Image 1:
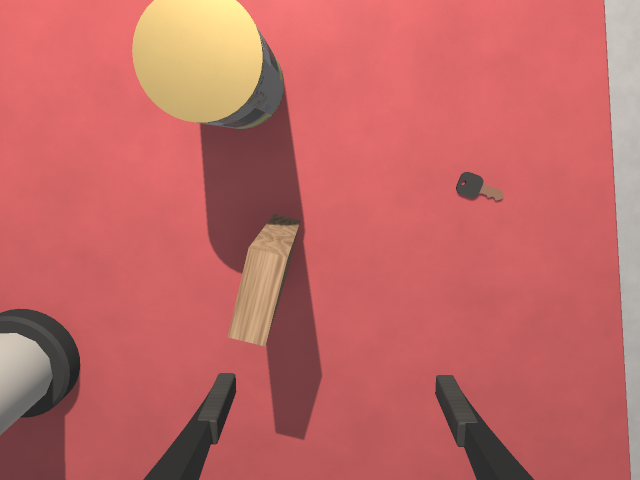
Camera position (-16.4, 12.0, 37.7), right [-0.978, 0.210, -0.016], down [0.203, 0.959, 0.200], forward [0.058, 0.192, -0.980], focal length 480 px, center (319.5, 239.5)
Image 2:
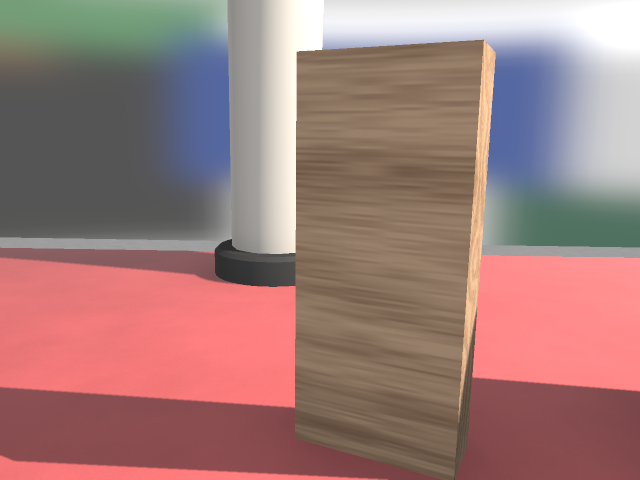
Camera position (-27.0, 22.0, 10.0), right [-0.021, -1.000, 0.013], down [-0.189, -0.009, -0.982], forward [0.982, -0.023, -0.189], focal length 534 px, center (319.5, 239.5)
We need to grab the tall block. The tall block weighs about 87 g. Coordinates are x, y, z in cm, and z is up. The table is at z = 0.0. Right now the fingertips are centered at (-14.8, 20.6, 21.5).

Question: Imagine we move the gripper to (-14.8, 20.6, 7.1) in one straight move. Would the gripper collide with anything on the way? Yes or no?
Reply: Yes

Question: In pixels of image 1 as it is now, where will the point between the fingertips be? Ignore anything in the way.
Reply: (332, 276)

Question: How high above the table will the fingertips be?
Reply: 7.1 cm

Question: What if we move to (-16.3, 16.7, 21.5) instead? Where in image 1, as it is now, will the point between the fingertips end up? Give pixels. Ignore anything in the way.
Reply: (352, 276)

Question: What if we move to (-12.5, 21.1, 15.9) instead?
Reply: (288, 345)

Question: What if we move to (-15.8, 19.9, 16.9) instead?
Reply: (351, 317)

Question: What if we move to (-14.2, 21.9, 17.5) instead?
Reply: (326, 367)
